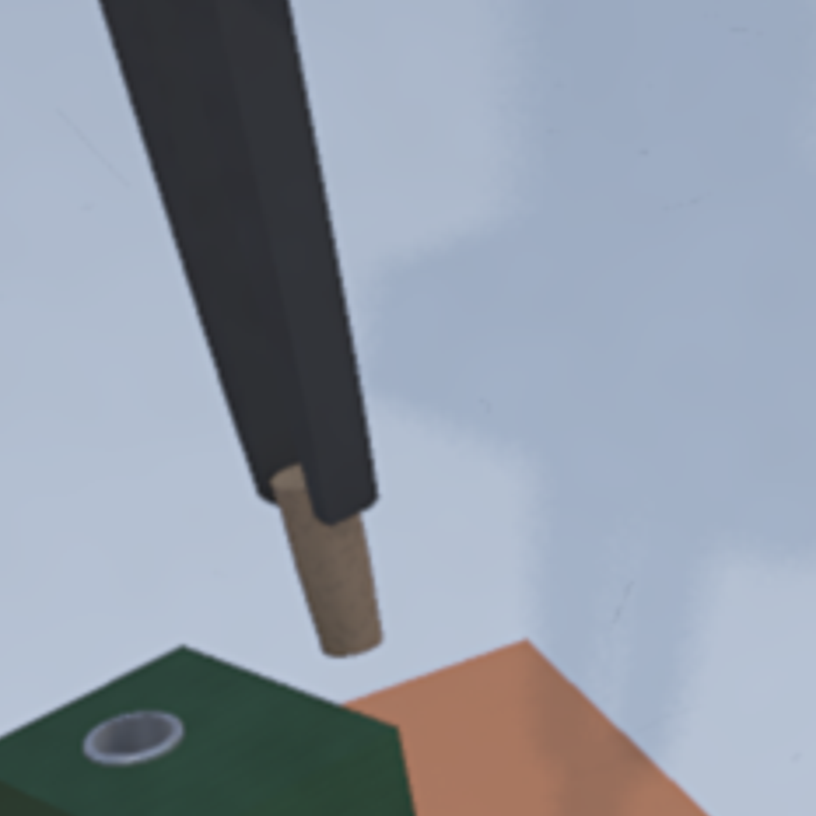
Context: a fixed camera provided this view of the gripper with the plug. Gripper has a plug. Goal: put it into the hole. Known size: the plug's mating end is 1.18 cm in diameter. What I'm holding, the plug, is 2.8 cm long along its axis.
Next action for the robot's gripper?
Tilt the plug's back end 3.8 degrees towards the camera, pivoting on its leading end. Shift the plug 36 mm left and 11 mm towards the camera. Then slide it straight in.

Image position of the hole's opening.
[132, 735]

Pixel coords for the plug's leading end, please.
[352, 644]

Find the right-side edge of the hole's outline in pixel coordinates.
[173, 726]

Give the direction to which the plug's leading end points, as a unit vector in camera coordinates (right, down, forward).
[0.24, 0.96, 0.15]

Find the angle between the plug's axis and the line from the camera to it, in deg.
69.2 degrees

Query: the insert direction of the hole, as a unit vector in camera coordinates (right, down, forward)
[0.20, 0.96, 0.21]

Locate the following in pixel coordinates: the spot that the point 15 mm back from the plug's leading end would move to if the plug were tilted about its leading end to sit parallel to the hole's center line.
[334, 555]

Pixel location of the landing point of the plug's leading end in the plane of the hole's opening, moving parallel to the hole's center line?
[355, 658]
